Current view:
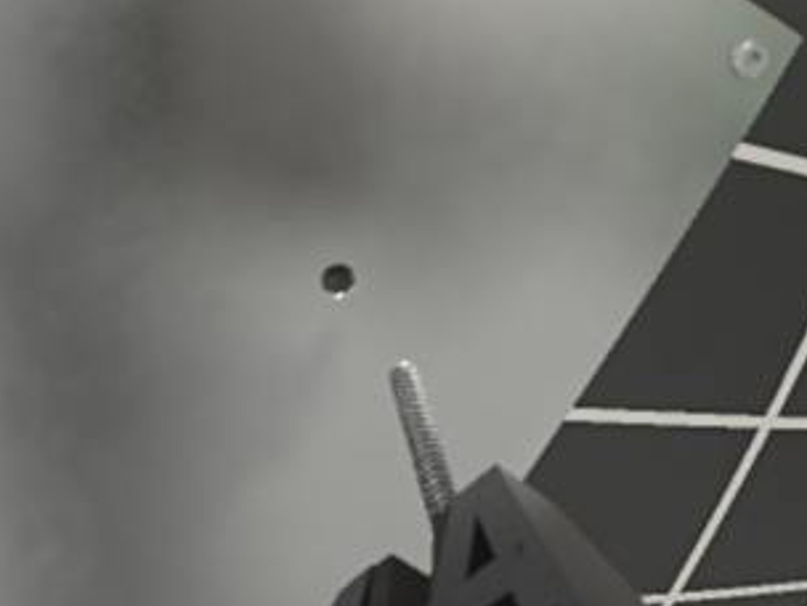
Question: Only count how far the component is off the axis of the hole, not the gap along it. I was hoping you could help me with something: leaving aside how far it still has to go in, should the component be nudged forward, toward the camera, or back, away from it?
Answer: forward
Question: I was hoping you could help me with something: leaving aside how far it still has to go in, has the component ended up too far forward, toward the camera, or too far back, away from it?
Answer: back
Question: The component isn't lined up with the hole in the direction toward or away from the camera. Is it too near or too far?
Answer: Too far
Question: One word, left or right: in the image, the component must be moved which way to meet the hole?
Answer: left
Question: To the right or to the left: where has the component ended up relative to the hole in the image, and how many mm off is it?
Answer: To the right, 4.0 mm
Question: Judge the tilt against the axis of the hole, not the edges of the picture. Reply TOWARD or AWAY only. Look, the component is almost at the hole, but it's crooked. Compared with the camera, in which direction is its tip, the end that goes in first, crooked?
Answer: TOWARD
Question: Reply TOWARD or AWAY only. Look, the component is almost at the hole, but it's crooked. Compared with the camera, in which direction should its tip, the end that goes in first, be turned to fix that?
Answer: AWAY
